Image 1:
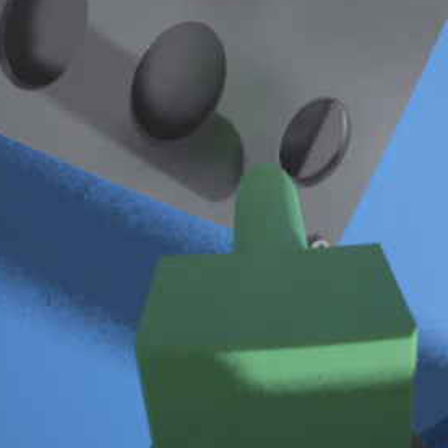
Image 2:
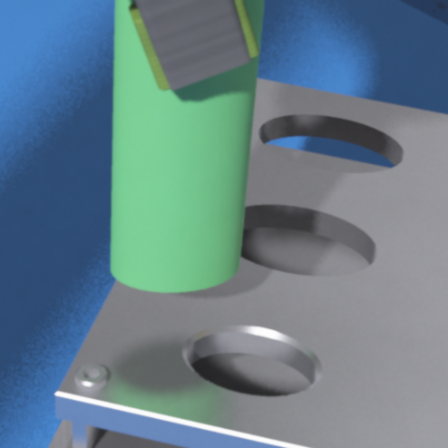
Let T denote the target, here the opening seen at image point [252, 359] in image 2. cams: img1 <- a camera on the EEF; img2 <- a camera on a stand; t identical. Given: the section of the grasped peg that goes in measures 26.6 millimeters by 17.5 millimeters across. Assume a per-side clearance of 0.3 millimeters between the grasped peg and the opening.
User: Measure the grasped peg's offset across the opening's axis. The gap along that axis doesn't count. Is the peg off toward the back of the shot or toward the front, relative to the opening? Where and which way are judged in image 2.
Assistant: Toward the back
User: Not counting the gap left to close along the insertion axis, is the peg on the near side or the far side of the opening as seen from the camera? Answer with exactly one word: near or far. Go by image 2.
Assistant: far
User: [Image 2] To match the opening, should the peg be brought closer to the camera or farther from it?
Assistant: Closer
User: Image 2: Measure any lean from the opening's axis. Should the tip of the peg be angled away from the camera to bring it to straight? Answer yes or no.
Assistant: yes
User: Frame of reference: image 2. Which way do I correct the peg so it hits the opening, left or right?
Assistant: right
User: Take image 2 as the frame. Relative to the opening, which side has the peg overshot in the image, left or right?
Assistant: Left
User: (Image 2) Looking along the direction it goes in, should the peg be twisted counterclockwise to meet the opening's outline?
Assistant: No.
